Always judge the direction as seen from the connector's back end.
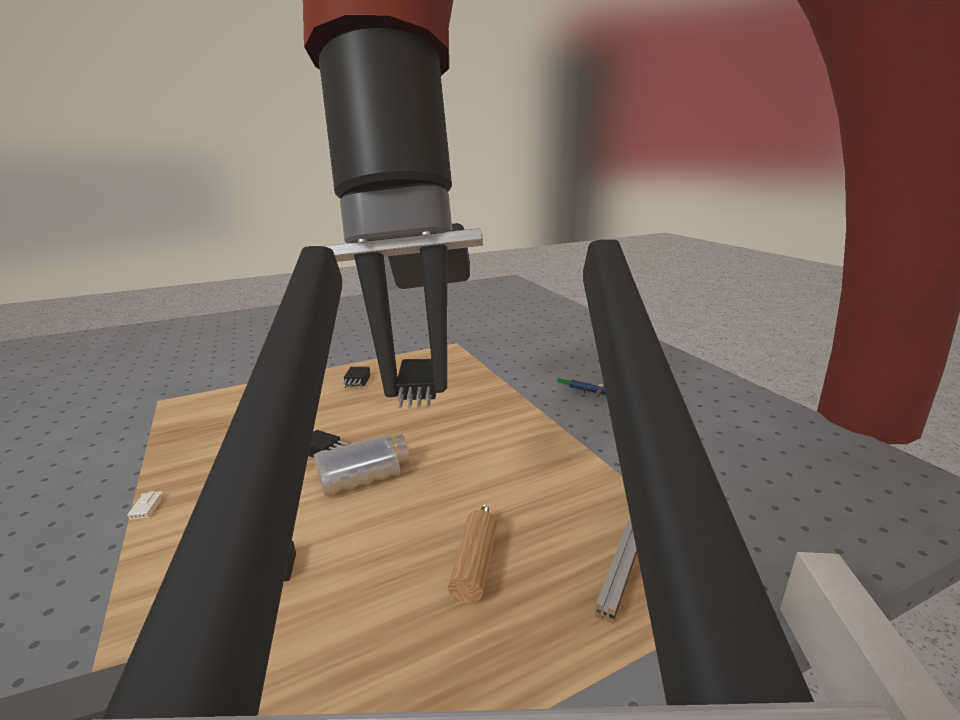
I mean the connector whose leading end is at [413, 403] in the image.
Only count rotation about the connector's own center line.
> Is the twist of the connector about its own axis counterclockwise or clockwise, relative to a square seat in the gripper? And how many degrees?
Counterclockwise, 5.0°
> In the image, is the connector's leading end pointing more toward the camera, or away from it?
Toward
